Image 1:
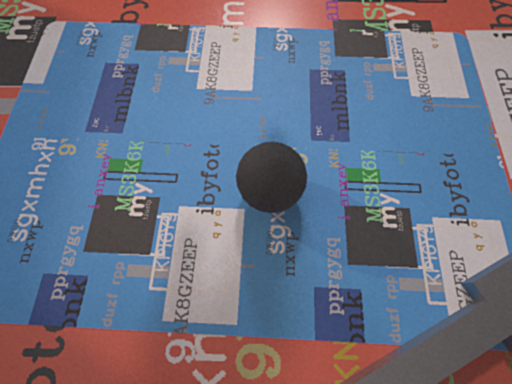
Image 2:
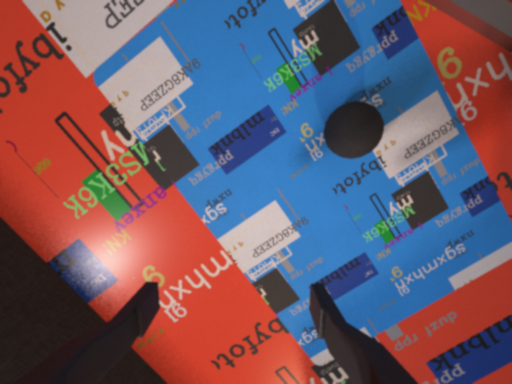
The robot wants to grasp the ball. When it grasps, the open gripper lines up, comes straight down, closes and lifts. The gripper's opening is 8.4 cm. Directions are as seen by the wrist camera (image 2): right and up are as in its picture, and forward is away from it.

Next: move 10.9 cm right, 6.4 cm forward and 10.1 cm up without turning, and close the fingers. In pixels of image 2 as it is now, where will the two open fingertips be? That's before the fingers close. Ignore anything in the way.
(321, 140) and (420, 141)

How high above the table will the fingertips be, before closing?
2.9 cm

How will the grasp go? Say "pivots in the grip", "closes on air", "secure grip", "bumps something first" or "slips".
secure grip

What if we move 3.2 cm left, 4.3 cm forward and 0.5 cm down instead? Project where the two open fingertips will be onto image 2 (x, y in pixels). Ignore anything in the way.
(141, 274) and (253, 275)

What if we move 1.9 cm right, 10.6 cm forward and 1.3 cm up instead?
(222, 234) and (303, 235)

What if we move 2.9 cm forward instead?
(177, 275) and (299, 276)

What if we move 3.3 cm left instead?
(101, 294) and (251, 296)
